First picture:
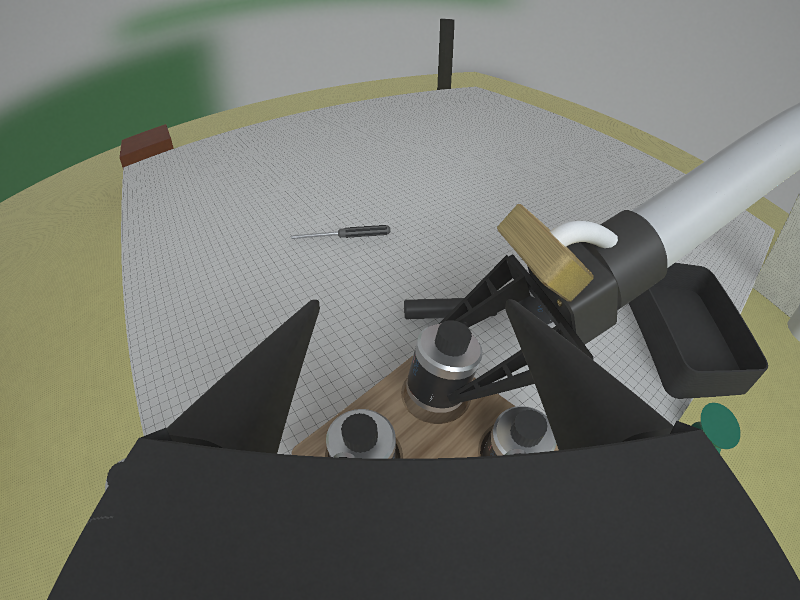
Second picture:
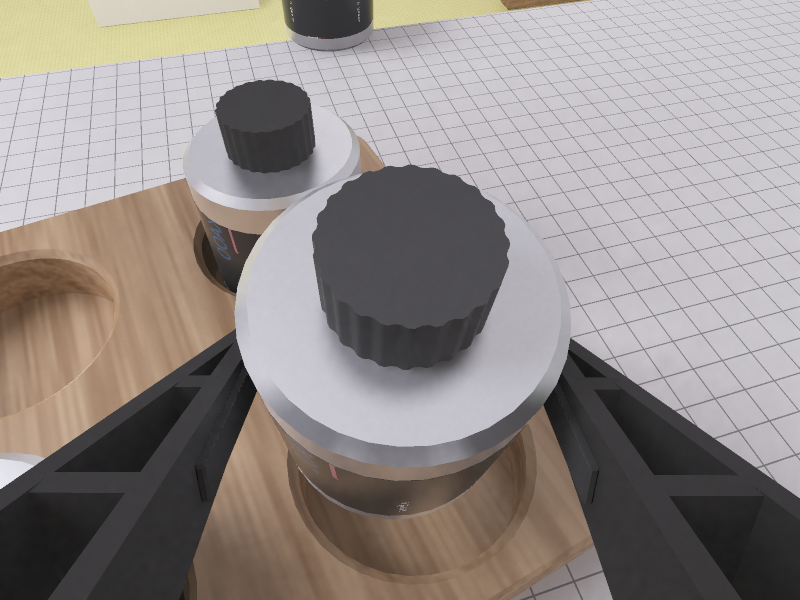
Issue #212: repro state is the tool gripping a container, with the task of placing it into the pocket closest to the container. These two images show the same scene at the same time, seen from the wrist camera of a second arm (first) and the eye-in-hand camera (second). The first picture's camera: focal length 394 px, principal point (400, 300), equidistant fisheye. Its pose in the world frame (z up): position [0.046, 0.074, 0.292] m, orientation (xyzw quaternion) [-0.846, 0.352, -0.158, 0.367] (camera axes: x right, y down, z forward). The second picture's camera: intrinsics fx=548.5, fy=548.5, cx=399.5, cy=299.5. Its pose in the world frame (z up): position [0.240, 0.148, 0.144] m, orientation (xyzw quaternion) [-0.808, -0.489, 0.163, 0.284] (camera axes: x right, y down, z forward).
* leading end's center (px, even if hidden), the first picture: (435, 389)
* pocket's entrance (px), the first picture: (436, 393)
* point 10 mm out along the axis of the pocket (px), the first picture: (437, 386)
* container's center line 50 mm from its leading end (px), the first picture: (450, 345)
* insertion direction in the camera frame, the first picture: [-0.01, 0.73, 0.68]
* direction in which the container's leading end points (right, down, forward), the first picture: [-0.15, 0.78, 0.61]
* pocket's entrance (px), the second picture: (412, 447)
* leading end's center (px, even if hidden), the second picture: (392, 405)
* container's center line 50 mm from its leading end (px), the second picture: (405, 292)
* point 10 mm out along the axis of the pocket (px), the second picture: (413, 429)
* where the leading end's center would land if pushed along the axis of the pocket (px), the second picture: (392, 432)
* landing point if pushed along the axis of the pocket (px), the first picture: (434, 399)
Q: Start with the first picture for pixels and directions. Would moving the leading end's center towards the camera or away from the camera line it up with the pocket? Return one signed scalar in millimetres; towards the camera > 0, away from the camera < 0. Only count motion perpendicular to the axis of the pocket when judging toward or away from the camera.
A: -5.9
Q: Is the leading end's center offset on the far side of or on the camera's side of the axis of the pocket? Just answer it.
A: camera's side
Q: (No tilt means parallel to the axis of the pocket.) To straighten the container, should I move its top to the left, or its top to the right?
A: Top to the left
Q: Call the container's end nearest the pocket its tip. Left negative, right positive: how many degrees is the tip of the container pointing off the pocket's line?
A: -7°
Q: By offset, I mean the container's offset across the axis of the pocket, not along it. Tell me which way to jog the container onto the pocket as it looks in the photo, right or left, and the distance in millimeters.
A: Right, 1.3 millimeters
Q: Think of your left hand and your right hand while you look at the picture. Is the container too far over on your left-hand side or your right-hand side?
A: It's too far over on the left-hand side.
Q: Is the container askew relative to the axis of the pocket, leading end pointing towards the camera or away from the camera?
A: towards
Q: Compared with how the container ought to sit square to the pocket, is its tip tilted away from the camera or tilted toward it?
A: Toward it
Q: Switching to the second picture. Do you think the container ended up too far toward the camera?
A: No
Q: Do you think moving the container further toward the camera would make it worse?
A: No
